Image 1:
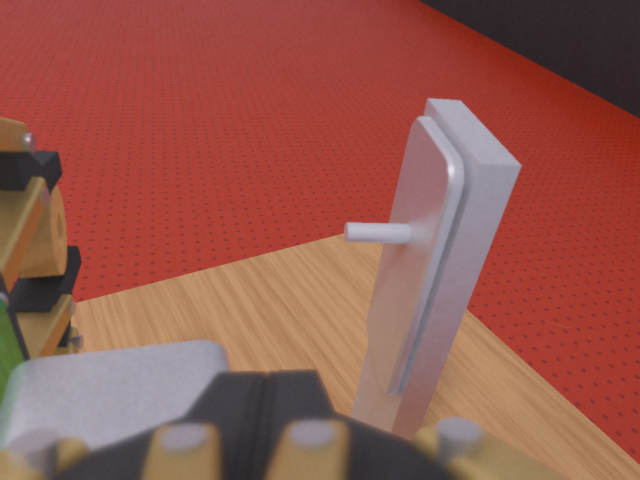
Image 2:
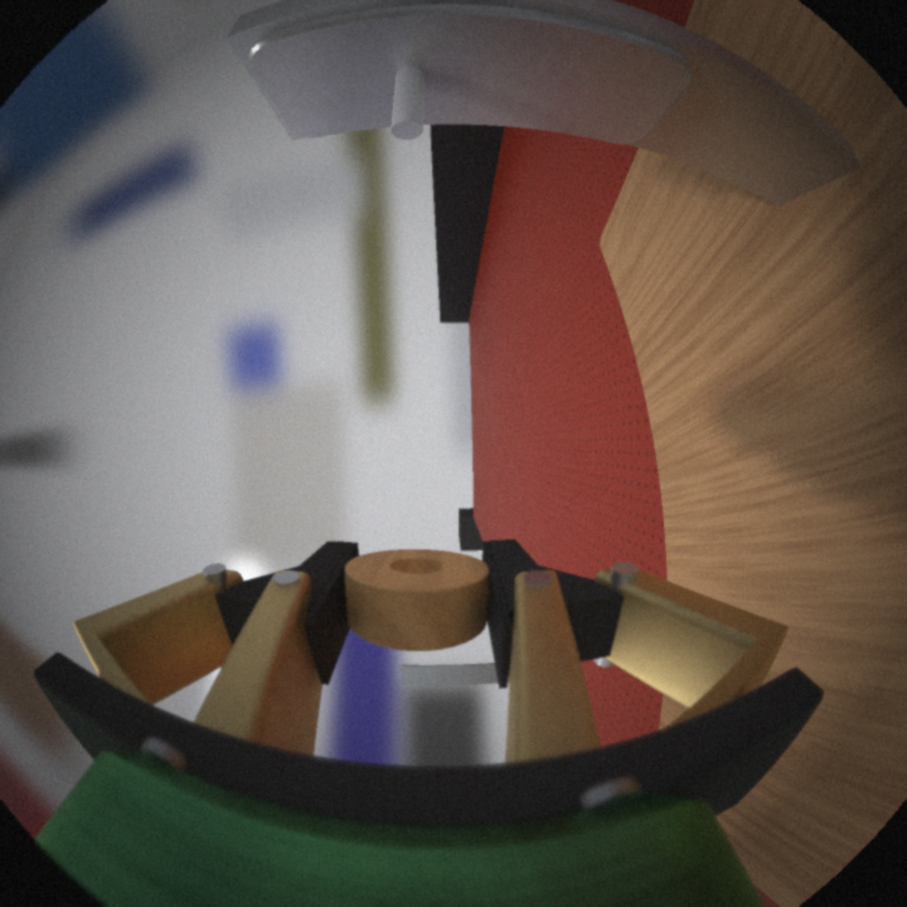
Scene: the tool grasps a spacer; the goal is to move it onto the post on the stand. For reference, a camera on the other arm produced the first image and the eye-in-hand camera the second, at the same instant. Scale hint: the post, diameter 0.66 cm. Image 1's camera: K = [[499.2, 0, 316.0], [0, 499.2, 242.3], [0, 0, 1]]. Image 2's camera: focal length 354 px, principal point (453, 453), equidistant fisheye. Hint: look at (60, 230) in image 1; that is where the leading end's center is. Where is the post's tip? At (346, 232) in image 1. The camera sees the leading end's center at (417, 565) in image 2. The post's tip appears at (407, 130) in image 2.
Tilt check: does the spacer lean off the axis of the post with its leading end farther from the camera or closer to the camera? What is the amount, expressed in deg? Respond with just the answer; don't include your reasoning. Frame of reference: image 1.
Farther, 10°

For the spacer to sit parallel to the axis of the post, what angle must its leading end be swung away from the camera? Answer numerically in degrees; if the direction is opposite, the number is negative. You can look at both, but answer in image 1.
-10

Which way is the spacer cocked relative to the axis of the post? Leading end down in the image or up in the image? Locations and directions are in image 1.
Up

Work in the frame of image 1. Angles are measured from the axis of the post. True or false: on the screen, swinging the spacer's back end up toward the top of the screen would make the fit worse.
False

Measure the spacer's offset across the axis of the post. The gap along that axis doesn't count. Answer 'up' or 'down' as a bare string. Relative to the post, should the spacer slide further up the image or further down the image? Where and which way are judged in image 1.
up

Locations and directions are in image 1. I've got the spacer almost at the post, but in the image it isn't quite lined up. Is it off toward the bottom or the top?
bottom

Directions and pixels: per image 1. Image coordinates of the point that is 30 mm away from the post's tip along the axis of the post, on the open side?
(254, 230)

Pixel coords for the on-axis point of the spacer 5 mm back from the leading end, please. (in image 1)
(41, 230)

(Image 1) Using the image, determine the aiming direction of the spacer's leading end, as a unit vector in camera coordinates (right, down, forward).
[0.94, -0.06, 0.33]

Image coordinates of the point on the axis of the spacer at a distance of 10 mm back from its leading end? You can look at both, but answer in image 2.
(417, 613)

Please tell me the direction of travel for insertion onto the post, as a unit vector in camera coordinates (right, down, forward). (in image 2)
[-0.02, -0.99, -0.16]

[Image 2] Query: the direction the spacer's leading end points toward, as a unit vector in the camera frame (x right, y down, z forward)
[0.02, -1.00, 0.03]

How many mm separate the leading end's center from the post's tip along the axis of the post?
88.5 mm

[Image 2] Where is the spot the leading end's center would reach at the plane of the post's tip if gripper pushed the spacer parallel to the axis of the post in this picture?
(411, 127)

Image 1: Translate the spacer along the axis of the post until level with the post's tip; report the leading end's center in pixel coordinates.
(346, 236)

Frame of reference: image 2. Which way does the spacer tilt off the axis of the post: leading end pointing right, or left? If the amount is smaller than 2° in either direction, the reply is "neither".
Right

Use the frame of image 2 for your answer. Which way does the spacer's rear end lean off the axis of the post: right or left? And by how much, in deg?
Left, 4°
